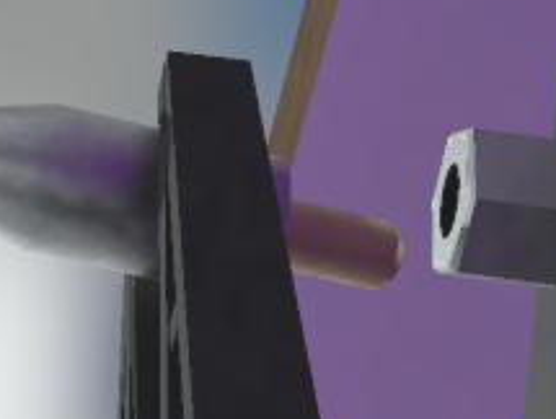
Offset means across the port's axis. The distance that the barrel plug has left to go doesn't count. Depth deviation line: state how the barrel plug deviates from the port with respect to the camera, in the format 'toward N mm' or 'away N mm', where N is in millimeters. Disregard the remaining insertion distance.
toward 3 mm
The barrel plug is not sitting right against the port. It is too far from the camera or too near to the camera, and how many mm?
Too near to the camera, by 3 mm.
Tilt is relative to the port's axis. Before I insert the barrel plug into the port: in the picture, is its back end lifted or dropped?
Lifted
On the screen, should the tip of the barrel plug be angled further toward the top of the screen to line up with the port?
Yes
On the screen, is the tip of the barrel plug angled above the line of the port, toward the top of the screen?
No
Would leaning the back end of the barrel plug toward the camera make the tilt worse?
Yes
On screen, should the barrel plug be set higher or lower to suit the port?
higher
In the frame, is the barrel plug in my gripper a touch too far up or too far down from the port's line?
down
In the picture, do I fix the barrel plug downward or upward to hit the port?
Fix it upward in the picture.
